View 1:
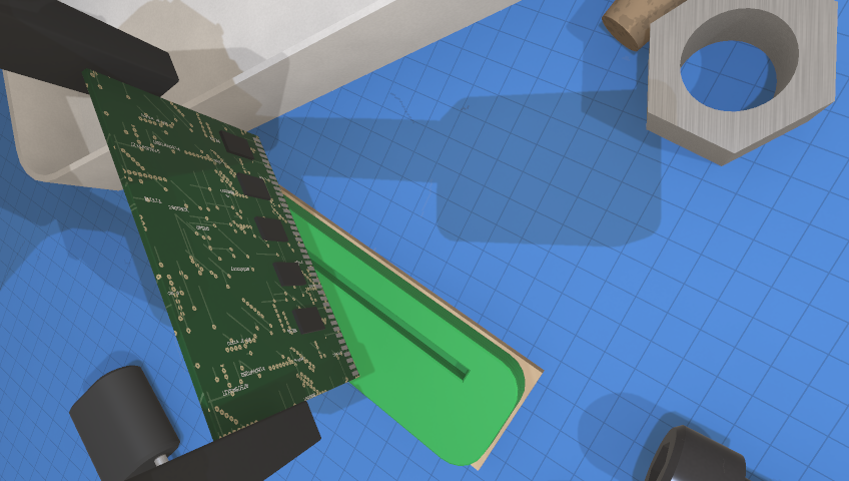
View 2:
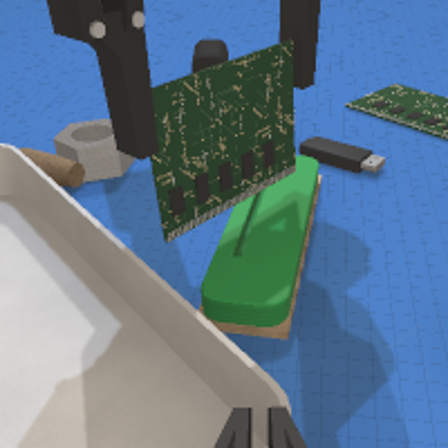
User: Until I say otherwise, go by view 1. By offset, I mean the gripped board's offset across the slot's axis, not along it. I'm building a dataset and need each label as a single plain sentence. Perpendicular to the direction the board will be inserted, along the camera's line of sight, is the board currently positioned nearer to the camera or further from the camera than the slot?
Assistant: It is positioned further from the camera.

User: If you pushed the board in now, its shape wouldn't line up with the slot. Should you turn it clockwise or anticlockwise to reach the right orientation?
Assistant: Turn it anticlockwise.

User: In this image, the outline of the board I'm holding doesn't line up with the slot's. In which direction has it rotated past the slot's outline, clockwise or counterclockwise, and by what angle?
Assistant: Clockwise, 31°.

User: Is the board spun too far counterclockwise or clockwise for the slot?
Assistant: Clockwise

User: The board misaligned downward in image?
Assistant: No

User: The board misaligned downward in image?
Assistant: No

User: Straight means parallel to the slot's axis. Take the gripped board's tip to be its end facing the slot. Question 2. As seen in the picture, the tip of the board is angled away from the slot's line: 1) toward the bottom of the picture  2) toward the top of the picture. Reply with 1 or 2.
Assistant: 1

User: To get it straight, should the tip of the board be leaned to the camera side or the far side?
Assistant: Lean it 4° to the camera side.
